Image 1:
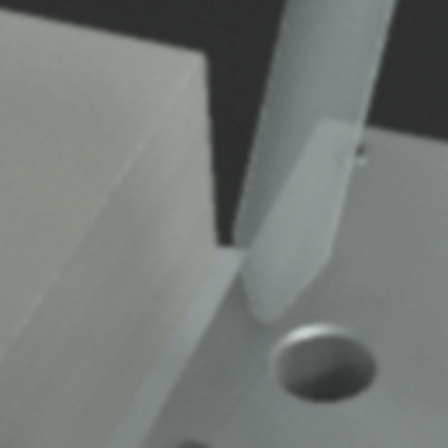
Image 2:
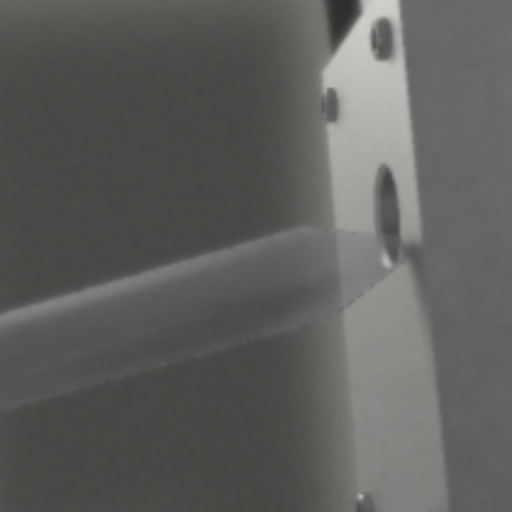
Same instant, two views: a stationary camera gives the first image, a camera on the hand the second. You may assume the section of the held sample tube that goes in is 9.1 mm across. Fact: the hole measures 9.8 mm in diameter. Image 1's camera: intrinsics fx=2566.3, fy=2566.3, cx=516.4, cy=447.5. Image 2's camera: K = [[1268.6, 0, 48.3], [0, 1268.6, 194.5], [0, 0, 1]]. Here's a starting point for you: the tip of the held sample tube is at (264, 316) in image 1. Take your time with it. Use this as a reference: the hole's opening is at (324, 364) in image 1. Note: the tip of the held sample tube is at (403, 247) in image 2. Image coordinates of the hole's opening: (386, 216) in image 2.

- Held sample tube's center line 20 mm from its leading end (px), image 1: (306, 140)
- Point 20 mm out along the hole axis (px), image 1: (321, 201)
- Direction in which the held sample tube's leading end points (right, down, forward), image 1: [-0.25, 0.79, 0.56]
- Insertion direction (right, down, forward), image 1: [-0.04, 0.71, 0.71]
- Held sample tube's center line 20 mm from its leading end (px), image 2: (200, 305)
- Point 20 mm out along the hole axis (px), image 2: (188, 227)
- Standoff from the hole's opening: 0 mm
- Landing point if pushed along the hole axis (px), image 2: (408, 247)
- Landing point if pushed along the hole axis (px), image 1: (264, 319)
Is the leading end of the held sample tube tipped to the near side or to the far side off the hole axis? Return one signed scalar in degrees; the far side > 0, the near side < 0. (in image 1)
-8
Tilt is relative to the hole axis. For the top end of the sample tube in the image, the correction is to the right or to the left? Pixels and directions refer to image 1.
left
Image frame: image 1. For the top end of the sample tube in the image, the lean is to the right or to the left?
right
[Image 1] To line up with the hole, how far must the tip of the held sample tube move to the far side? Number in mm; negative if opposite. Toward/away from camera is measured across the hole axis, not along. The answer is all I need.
-7
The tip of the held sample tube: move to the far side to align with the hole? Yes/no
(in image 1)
No
